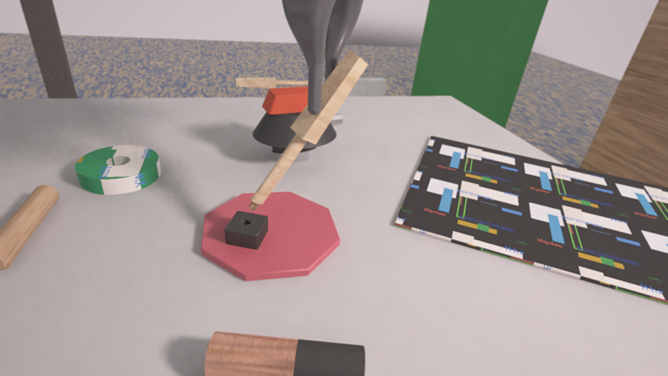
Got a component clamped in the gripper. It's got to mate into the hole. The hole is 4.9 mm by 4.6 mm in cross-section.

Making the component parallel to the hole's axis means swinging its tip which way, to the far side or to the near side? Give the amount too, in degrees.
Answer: 6 degrees to the far side

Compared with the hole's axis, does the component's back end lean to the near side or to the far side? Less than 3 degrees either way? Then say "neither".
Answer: far side

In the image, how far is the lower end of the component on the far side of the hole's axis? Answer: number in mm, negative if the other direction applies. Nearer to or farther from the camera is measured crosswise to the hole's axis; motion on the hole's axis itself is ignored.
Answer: -0.7

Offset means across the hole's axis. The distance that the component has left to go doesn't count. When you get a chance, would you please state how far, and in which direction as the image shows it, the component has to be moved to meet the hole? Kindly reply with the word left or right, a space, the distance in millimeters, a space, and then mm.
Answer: left 2.3 mm

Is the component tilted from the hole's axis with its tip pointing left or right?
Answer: left

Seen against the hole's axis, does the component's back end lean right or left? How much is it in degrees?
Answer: 33 degrees right
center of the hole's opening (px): (246, 222)
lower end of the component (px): (251, 208)
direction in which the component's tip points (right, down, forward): [-0.59, 0.77, 0.23]
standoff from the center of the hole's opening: 7.9 mm
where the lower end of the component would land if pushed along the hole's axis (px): (251, 222)
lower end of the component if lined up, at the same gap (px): (246, 208)
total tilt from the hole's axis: 33 degrees
